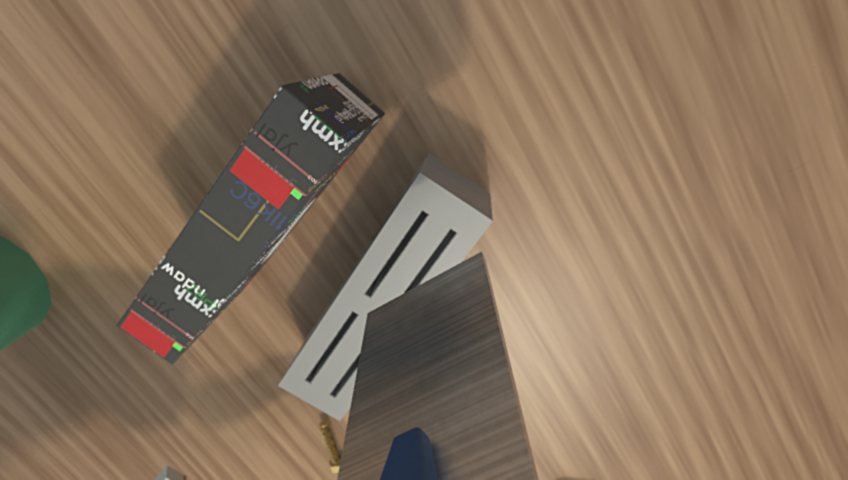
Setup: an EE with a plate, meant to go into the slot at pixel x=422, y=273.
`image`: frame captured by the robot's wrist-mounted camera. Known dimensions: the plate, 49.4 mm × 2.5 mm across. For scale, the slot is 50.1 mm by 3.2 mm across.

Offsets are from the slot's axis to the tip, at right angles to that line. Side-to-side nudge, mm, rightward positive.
-2 mm
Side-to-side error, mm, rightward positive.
2 mm
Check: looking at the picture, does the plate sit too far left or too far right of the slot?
Too far right
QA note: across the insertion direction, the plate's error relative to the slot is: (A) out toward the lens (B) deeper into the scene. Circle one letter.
A
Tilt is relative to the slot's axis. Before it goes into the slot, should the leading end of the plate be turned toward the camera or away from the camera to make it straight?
away
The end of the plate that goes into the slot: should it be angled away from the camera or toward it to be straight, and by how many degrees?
Away from the camera, 3°
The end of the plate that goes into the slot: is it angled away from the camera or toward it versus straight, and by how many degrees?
Toward the camera, 3°
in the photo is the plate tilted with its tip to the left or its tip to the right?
left
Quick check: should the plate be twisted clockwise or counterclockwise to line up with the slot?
counterclockwise
